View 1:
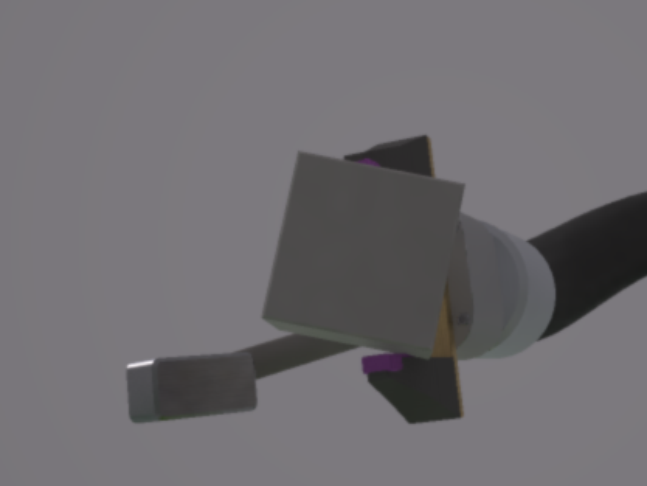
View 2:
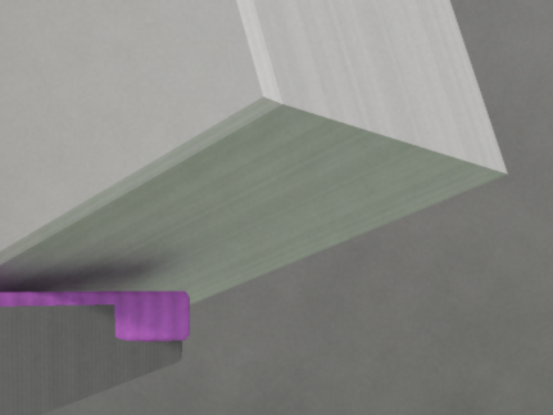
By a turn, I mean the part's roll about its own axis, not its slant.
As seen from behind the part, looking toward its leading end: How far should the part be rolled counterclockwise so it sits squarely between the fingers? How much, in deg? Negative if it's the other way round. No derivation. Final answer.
-18

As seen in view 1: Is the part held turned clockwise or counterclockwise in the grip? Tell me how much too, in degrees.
Clockwise, 18 degrees

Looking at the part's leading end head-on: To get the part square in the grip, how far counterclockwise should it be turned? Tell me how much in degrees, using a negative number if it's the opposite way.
+18

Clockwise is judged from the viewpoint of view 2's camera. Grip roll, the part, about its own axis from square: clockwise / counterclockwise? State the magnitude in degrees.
Counterclockwise, 18 degrees
